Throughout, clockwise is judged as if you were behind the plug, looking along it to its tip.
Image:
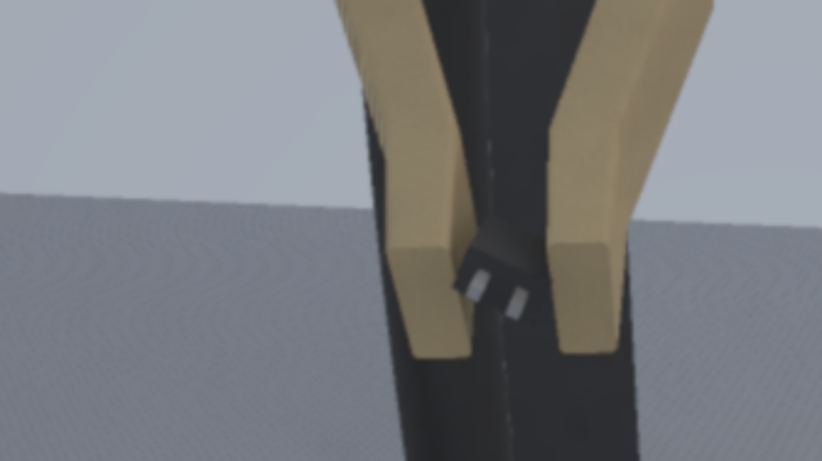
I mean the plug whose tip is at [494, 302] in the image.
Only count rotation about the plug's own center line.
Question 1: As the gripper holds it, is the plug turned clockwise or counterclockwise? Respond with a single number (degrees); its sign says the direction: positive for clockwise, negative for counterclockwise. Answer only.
-28
